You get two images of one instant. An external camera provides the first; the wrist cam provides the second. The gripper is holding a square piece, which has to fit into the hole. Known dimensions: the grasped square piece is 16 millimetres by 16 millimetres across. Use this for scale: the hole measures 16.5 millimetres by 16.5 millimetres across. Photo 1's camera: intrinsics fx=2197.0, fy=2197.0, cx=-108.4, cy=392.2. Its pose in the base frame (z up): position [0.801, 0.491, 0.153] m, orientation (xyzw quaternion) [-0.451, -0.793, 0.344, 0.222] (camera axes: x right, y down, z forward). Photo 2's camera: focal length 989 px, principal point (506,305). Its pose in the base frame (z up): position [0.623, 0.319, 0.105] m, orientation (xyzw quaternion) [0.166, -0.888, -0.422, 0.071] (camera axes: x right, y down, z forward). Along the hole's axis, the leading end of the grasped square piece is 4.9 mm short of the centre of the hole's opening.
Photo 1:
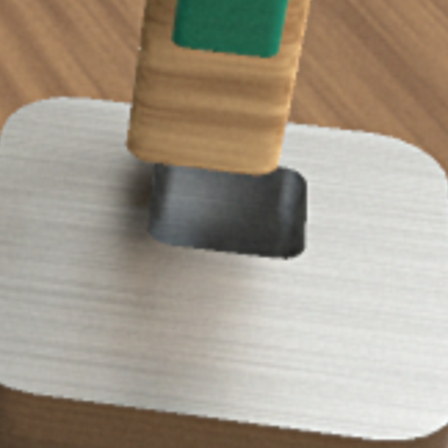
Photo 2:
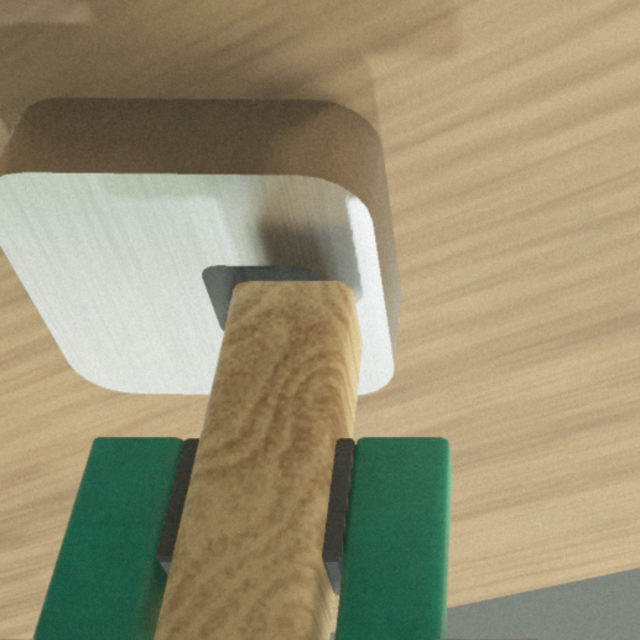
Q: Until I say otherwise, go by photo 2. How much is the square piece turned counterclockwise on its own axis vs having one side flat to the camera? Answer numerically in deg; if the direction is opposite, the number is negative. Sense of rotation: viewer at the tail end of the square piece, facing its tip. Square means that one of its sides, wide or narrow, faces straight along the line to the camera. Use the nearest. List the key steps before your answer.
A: Across its tip, its midline runs from (249,314) to (353,314)
Square to the camera, that would run from (248,306) to (352,323)
So it's rolled about 15° counterclockwise
=> +15

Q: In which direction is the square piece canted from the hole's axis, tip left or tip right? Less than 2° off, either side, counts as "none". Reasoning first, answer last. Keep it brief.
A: Tip at (301,314)
30 mm back along its center line: (268,511)
If it were straight, that would be at (264,511)
The difference has a component of 3.6 px right
At about 8.58 px/mm, that's 3.6 / 8.58 = 0.4 mm
Its tail end leans asin(0.4 / 30) = 1° that way, so its tip points left
=> none

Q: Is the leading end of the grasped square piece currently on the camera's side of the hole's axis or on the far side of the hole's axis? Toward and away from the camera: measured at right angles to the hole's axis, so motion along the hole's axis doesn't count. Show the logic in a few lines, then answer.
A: Photo 2: tip at (301,314), hole at (268,303)
Photo 1: tip at (203,130), hole at (228,205)
Let g be the gap along the axis, d the offset away from photo 2's camera, and s the offset to the right in photo 2
s ≈ 4.8 mm
In photo 2 it looks 0.6 mm out along the axis: 0.79 g + 0.61 d - 0.01 s = 0.6
In photo 1 it looks -4.0 mm across the axis (right is positive): 0.97 d + 0.23 s = -4.0
Solving: g = 4.9 mm, d = -5.3 mm
=> camera's side

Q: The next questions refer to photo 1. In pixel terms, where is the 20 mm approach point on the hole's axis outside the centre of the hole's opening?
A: (256,44)

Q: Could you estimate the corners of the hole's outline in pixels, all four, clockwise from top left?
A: (155,151), (307,169), (305,262), (145,242)

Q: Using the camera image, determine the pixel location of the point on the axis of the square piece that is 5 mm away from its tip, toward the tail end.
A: (210,91)

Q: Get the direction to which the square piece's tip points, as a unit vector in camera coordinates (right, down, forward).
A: [-0.04, 0.76, 0.65]

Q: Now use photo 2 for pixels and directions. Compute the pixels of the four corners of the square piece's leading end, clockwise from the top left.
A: (238,281), (346,281), (359,345), (259,345)

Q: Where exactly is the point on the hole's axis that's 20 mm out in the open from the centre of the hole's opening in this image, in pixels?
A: (242,421)

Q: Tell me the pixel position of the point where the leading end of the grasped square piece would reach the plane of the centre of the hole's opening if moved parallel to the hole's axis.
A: (306,287)

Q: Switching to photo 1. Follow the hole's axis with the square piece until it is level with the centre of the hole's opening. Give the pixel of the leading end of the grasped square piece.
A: (197,167)

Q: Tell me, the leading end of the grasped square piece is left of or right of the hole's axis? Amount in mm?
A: left, 3.9 mm

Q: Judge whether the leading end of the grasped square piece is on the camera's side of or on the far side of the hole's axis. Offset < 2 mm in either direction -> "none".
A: far side
